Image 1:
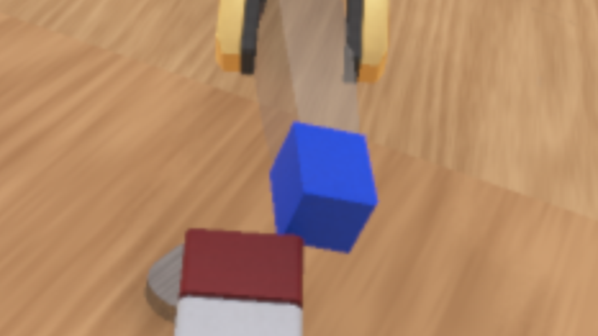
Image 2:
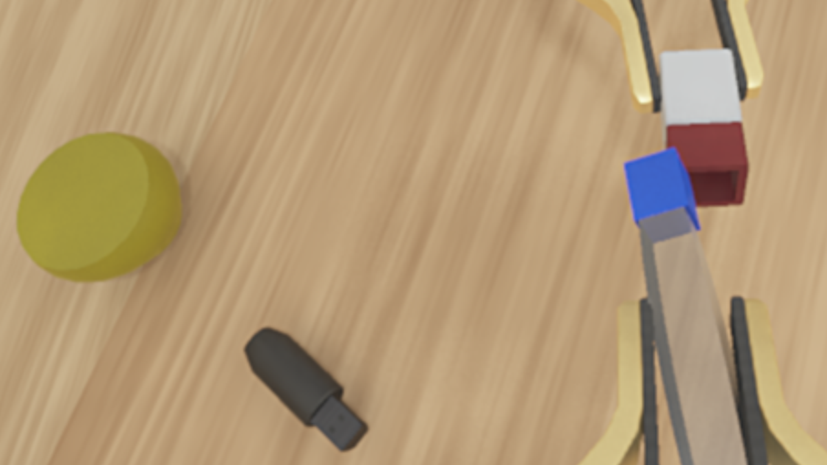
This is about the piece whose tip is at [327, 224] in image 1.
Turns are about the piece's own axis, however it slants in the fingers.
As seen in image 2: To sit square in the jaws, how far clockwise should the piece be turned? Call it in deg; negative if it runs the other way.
16

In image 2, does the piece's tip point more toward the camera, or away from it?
Away

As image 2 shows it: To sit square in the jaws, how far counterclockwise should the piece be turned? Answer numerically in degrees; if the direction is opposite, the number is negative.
-16

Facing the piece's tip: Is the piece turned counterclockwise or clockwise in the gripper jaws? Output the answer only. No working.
Clockwise

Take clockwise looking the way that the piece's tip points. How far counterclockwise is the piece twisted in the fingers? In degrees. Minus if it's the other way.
16
